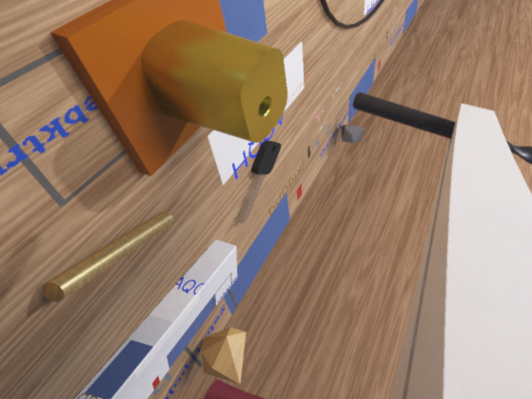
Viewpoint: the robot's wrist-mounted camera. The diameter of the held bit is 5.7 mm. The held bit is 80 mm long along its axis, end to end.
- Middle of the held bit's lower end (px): (355, 99)
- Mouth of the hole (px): (265, 106)
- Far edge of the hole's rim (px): (269, 107)
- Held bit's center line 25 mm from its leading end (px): (430, 123)
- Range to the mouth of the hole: 14.2 cm
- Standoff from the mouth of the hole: 29.9 mm
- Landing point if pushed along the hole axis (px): (265, 71)

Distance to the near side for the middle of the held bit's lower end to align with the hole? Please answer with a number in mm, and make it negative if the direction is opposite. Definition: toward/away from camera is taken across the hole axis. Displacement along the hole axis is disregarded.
-8.2

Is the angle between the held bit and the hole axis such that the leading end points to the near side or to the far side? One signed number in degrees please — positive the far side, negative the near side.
0

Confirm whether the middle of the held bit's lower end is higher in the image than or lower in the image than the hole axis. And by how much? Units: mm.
10.9 mm higher

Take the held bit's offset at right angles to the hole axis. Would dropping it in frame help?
Yes

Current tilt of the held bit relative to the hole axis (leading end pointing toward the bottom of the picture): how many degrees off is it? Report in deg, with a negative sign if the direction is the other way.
0
